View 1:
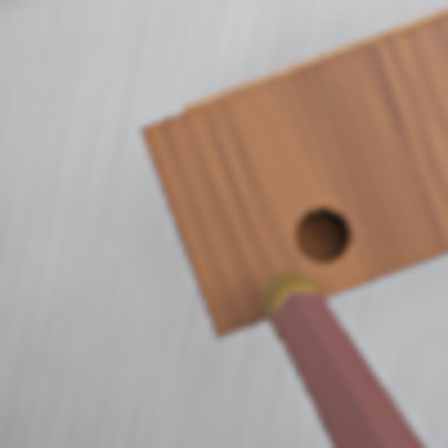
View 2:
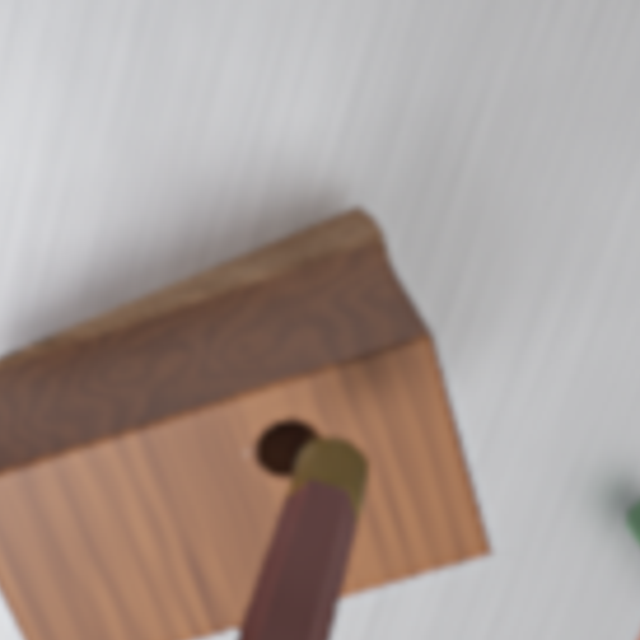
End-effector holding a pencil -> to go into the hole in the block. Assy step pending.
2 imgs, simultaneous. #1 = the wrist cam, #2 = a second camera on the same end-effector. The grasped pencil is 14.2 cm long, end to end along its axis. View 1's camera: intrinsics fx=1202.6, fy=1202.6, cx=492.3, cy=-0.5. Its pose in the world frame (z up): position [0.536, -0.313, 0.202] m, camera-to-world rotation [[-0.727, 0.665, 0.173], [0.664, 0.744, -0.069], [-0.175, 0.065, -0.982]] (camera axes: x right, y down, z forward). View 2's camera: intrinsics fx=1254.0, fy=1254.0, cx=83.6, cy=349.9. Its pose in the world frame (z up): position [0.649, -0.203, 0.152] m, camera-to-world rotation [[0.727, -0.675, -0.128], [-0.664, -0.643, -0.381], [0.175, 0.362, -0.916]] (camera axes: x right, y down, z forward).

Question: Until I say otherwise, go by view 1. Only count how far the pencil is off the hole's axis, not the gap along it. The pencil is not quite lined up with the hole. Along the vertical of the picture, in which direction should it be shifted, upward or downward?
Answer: Upward
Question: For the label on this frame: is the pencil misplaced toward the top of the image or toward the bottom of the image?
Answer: Bottom
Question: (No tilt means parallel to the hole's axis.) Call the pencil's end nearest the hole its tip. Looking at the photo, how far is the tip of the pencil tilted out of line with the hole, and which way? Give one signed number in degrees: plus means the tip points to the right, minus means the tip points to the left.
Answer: -18°
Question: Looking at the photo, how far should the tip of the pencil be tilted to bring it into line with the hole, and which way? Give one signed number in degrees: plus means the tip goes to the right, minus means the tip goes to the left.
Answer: 18°
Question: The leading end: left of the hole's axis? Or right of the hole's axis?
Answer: Left
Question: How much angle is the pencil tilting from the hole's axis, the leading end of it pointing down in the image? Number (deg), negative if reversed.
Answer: -1
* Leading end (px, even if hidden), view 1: (289, 297)
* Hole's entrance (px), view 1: (323, 235)
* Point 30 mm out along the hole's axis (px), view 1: (299, 268)
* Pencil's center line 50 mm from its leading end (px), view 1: (339, 384)
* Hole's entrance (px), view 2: (289, 449)
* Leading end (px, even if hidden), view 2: (334, 465)
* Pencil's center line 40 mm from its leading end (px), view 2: (291, 614)
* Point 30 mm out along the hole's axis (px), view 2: (319, 550)
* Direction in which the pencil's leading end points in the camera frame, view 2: [0.31, -0.39, 0.87]
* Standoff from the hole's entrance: 1.90 cm
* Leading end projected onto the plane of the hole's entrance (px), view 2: (313, 407)
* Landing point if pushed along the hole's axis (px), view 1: (305, 274)
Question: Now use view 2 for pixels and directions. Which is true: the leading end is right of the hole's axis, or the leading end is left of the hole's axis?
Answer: Right
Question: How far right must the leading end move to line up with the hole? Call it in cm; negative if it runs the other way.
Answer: -0.61
